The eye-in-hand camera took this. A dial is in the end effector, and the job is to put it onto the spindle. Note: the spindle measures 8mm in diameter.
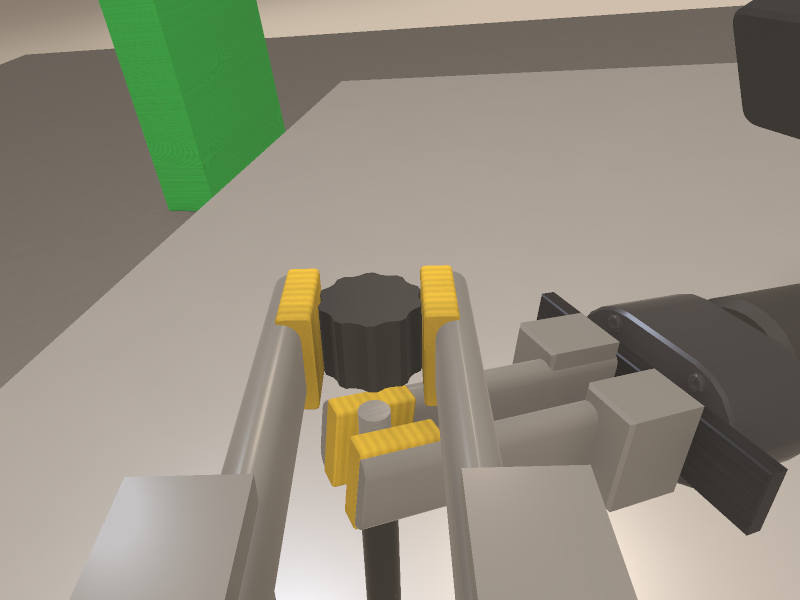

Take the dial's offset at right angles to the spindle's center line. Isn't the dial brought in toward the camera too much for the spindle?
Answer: No
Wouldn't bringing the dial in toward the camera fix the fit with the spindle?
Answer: Yes
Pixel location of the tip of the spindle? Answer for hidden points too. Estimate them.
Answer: (374, 410)
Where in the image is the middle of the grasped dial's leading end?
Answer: (373, 361)
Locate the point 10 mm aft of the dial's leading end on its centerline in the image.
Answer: (371, 326)
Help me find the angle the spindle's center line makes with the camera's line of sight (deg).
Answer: 50
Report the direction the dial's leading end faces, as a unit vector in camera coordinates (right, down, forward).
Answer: [0.02, 0.86, 0.51]
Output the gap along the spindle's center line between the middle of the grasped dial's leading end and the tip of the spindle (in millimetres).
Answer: 11.2
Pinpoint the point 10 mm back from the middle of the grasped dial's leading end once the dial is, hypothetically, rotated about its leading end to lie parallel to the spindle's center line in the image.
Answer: (371, 326)
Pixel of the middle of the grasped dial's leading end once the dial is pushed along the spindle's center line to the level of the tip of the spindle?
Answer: (375, 397)
